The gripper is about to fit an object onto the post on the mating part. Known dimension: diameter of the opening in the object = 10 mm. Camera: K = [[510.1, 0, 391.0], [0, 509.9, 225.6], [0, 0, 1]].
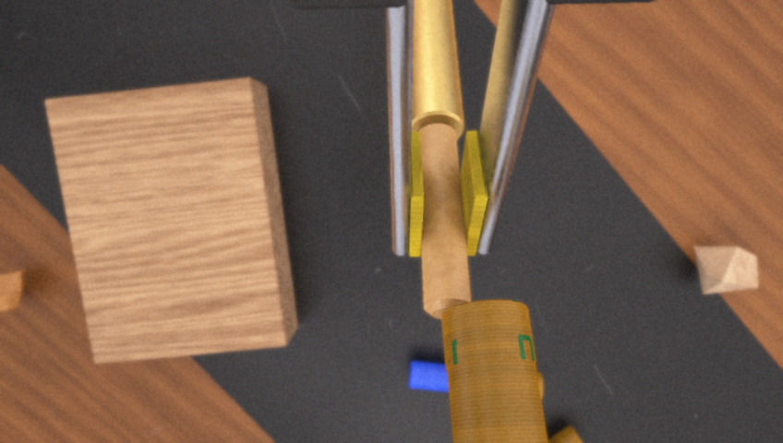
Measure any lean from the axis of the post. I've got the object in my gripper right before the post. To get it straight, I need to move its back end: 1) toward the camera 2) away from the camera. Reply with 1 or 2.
1
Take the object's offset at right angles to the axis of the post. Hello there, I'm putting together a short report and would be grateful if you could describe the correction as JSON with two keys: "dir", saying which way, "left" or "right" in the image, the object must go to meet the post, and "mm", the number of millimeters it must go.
{"dir": "left", "mm": 6.8}
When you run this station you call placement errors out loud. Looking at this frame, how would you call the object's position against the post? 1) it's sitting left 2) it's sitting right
2
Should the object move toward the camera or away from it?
away
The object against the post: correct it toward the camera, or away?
away
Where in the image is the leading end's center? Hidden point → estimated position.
x=483, y=311
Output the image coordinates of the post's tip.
x=448, y=313
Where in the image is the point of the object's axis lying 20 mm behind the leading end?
x=497, y=425
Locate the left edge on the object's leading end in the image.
x=441, y=314
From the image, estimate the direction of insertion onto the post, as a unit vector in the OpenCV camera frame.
[-0.01, -0.87, 0.49]
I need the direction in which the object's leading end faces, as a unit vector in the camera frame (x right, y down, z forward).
[-0.04, -0.91, 0.42]
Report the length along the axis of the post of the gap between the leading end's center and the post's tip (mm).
0.8 mm
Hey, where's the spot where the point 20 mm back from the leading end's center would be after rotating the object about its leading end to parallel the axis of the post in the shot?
x=495, y=424
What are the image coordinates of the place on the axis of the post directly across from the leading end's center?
x=448, y=317
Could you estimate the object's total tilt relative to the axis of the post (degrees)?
5°
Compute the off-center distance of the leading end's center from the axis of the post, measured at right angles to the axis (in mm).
7.2 mm
